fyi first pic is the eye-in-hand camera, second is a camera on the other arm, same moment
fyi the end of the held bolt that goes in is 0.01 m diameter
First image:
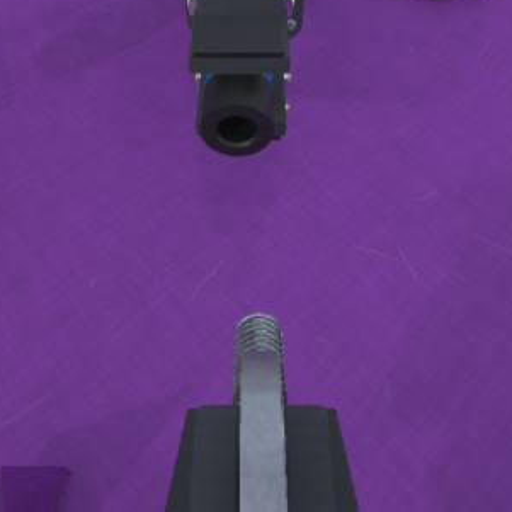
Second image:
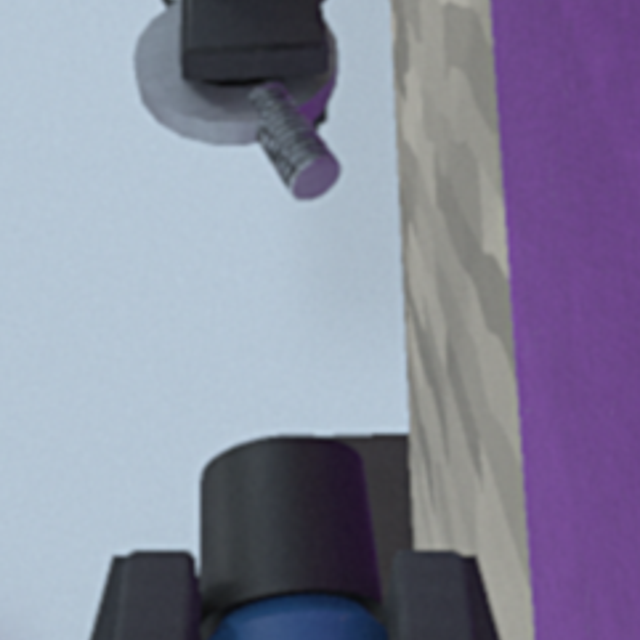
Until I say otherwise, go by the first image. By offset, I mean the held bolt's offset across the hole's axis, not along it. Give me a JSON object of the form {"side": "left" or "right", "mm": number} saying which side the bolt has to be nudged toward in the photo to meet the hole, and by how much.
{"side": "left", "mm": 5.9}
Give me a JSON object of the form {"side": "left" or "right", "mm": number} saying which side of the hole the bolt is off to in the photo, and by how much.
{"side": "right", "mm": 5.9}
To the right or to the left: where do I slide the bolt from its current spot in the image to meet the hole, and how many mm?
To the left, 5.9 mm
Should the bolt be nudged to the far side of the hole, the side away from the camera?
No
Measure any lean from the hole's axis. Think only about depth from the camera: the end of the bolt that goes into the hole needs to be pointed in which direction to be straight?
Toward the camera
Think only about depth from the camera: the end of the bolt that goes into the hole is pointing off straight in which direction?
Away from the camera
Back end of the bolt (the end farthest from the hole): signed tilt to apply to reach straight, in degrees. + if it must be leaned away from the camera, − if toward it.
22°
